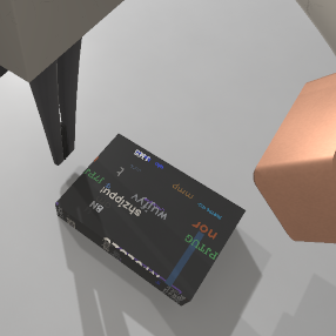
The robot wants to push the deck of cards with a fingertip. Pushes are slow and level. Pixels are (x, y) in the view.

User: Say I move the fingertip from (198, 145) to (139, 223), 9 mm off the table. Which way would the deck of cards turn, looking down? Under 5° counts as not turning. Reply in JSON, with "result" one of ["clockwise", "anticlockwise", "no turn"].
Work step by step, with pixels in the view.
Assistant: In the view, it goes mostly down.
The center of mass is at (147, 213).
The push's line passes through the center of mass.
Pushing down, through the center of mass, slides it with almost no turn.
Answer: {"result": "no turn"}
